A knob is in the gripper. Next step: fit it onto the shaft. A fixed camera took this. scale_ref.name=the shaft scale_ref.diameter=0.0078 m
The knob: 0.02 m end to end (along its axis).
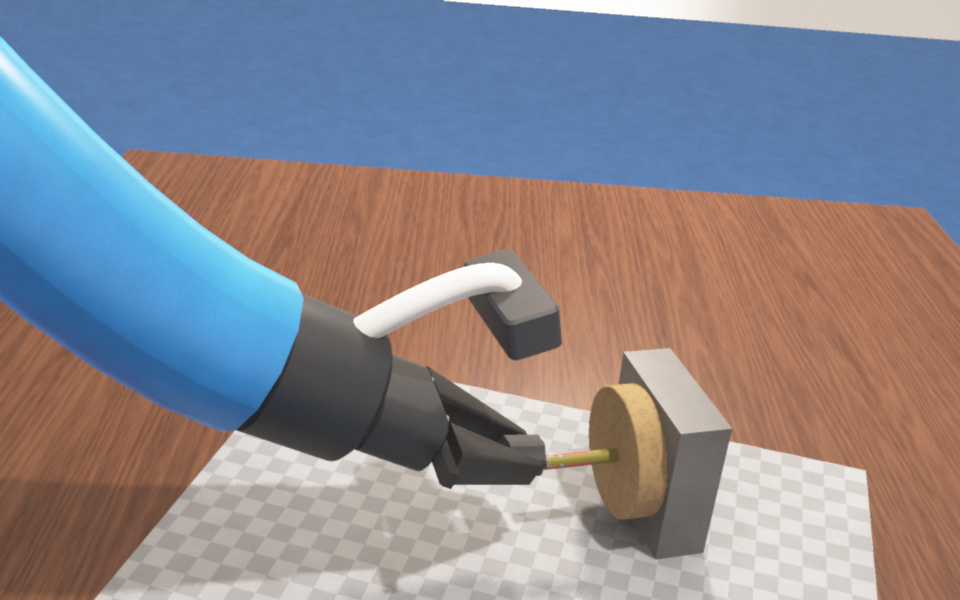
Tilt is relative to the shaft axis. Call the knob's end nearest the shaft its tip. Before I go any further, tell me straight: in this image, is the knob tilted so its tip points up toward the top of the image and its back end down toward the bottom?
No

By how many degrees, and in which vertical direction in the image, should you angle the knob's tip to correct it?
4° up

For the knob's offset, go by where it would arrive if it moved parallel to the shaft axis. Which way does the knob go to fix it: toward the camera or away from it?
Away from the camera, 3.6 mm.

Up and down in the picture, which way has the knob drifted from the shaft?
Up

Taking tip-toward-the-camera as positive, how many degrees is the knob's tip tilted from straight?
-8 degrees

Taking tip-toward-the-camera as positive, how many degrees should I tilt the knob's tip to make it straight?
8 degrees
